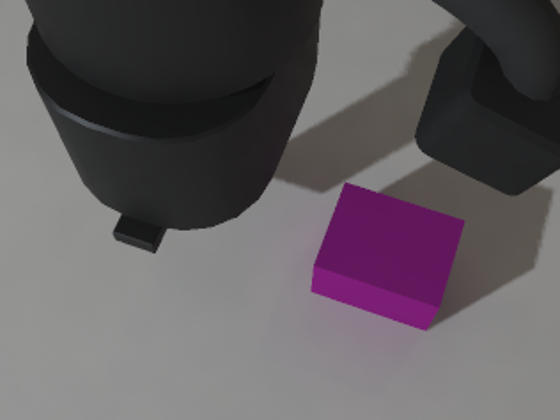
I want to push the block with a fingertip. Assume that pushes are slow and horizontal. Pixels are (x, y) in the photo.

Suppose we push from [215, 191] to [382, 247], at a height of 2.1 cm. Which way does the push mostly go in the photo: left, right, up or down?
right

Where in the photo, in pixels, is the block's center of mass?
[385, 257]

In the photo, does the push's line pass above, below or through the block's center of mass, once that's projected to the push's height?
Through it

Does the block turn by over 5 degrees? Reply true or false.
false
